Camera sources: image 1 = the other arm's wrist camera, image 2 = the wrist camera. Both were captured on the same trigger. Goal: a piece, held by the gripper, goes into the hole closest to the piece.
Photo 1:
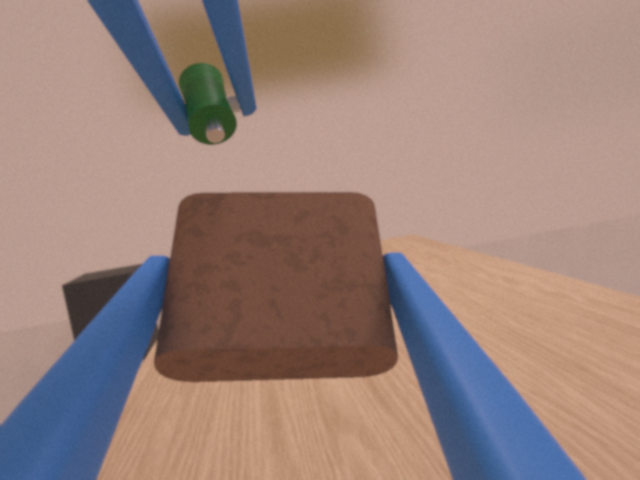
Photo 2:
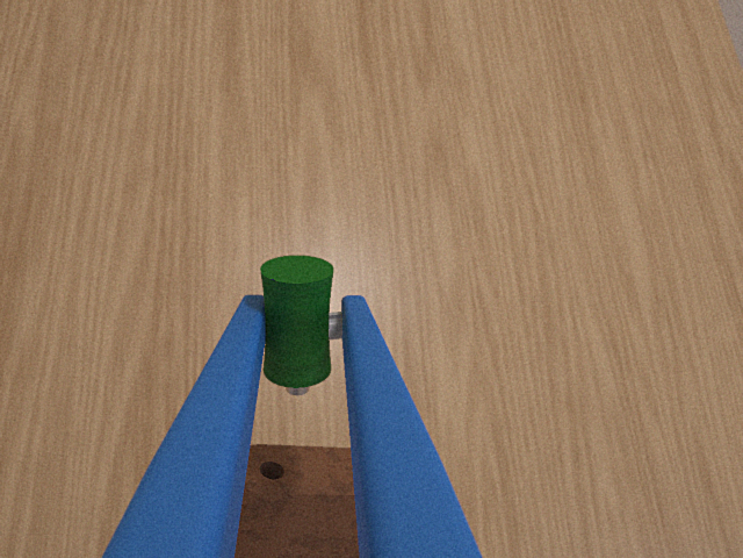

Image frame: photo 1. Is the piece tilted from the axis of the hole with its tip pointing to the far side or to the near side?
near side
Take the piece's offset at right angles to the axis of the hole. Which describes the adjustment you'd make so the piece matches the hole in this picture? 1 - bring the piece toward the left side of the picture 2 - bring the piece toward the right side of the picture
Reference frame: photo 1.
2
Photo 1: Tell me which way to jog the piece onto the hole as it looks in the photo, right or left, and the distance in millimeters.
Right, 1.1 millimeters
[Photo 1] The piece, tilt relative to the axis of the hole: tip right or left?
right
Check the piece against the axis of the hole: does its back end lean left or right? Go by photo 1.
left
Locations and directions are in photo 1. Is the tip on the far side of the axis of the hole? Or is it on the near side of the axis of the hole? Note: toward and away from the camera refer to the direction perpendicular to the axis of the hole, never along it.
near side
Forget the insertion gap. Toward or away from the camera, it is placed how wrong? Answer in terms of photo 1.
Too much toward the camera
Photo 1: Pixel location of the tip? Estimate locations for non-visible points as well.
[215, 135]
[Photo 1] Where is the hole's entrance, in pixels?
[212, 204]
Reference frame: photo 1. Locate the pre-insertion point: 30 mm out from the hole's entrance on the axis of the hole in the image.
[218, 138]
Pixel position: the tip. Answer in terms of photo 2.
[297, 388]
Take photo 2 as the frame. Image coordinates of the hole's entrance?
[272, 470]
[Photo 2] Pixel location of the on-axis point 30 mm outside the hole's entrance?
[299, 378]
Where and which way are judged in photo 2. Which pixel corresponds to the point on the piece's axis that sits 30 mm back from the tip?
[297, 278]
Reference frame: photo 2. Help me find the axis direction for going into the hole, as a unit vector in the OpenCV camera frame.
[-0.29, 0.89, 0.36]
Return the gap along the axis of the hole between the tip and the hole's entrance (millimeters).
28.6 mm
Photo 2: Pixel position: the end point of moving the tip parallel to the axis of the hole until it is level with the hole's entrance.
[271, 477]
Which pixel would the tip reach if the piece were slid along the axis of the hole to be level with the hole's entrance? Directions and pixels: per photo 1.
[209, 198]
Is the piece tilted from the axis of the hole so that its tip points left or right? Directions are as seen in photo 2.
right
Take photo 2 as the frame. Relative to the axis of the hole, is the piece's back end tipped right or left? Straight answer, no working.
left
